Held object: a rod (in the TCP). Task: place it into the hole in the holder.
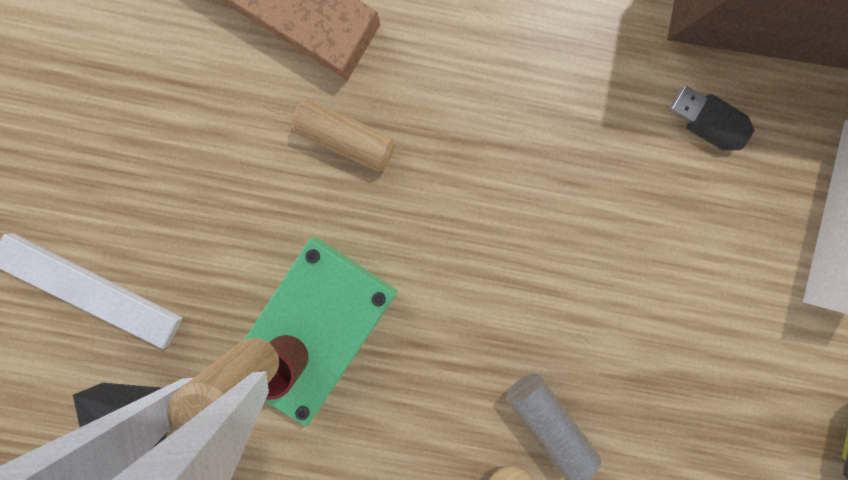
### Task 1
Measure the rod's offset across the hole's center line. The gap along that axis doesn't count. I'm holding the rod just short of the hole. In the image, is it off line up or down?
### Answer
up

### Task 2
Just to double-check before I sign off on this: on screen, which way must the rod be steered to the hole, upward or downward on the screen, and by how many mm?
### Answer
Downward, 15.0 mm

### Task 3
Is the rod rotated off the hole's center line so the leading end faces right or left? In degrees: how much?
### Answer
0.0 degrees

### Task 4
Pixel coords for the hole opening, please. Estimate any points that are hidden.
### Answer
(269, 375)

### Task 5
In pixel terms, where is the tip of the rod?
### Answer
(256, 359)

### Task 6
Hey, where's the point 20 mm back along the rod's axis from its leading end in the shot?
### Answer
(233, 381)

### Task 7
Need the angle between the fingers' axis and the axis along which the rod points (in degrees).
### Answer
0.0

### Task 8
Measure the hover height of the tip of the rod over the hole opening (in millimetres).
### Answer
24.6

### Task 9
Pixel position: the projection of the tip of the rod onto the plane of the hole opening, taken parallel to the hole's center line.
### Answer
(278, 339)

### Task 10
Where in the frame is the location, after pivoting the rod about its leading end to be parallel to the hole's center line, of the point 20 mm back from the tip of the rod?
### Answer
(233, 381)

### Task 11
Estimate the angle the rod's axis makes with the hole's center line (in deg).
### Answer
0.0
